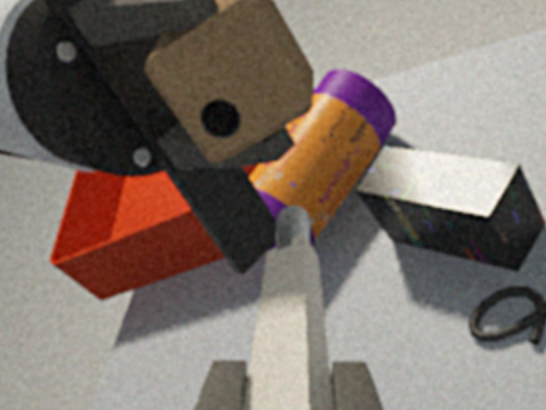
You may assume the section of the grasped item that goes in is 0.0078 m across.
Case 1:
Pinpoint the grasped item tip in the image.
(293, 219)
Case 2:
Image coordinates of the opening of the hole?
(220, 119)
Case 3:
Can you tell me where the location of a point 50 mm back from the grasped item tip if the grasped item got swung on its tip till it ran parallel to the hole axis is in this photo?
(286, 352)
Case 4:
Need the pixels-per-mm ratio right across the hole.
4.5
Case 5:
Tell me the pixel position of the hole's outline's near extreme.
(222, 101)
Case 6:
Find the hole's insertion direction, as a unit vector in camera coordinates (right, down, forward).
[0.05, -0.61, 0.79]
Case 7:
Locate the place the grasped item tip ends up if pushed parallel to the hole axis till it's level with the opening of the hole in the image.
(293, 219)
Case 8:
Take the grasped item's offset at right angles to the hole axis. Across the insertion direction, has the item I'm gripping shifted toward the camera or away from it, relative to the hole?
It has shifted away from the camera.
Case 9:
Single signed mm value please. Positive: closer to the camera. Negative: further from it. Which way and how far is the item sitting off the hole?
-22
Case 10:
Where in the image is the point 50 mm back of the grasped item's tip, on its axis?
(290, 344)
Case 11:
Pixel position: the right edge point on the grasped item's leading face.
(309, 222)
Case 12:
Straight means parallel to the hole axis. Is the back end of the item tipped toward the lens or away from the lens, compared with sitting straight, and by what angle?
Toward the lens, 2°
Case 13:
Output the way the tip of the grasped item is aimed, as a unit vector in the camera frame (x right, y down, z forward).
[0.03, -0.58, 0.81]
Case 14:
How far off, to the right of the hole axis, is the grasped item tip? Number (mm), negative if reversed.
20
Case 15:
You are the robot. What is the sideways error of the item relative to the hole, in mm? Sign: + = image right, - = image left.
+20 mm
